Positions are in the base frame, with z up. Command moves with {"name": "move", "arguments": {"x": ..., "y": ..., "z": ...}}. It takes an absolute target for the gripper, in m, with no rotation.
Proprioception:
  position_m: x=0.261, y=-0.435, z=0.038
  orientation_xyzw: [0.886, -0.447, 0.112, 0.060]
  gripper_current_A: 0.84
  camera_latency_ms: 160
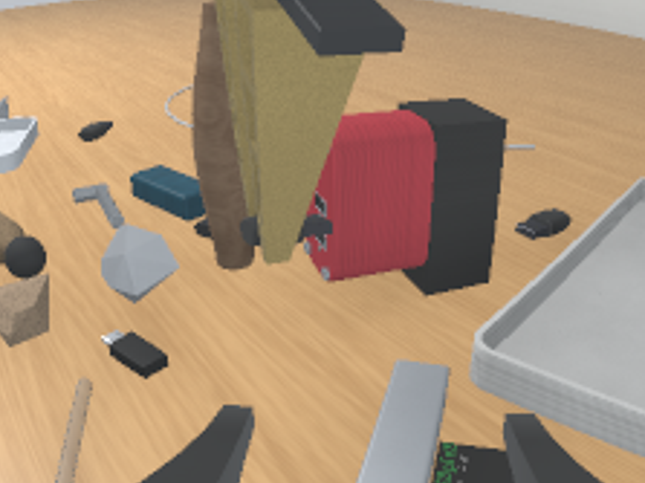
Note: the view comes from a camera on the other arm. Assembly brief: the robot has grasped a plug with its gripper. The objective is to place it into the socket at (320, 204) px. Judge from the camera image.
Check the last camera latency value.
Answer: 160 ms
